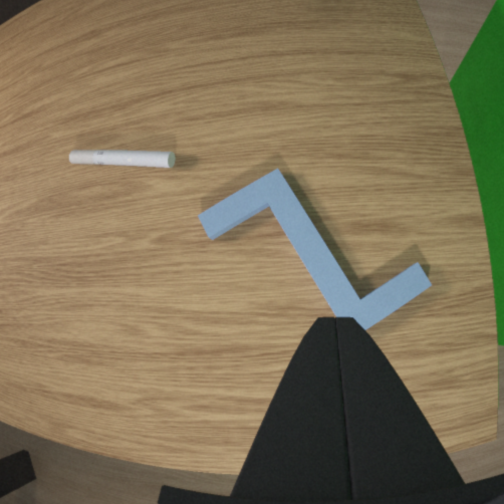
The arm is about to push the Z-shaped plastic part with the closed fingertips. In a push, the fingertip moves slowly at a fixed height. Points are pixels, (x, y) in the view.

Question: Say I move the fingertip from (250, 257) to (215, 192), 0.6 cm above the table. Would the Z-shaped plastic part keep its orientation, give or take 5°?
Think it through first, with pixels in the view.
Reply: In the view, it goes mostly up.
The center of mass is at (312, 251).
The push's line passes left of the center of mass.
Pushing up, left of the center of mass, turns it clockwise.
Answer: No
